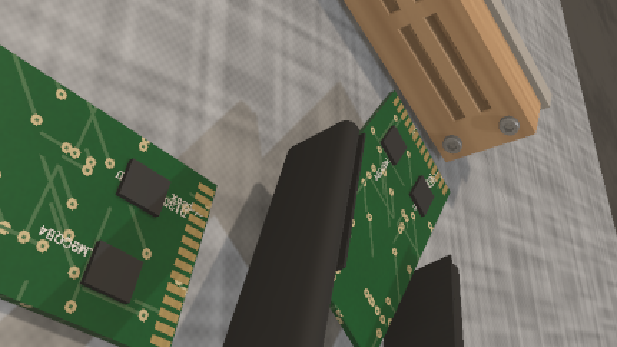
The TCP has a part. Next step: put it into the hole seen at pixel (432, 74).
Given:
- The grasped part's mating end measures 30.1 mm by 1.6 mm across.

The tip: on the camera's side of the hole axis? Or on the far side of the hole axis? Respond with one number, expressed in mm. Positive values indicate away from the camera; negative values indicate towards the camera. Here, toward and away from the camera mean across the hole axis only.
3.7

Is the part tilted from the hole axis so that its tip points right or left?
Right

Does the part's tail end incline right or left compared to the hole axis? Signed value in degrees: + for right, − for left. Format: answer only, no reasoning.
-5

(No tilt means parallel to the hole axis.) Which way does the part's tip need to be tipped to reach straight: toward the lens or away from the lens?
Toward the lens, by 5°.
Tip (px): (420, 142)
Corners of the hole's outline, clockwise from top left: (399, 29), (409, 25), (464, 118), (454, 121)
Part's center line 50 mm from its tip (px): (341, 275)
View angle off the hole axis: 34 degrees
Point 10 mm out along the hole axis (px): (424, 93)
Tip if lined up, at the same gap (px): (410, 125)
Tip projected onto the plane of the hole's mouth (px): (441, 90)
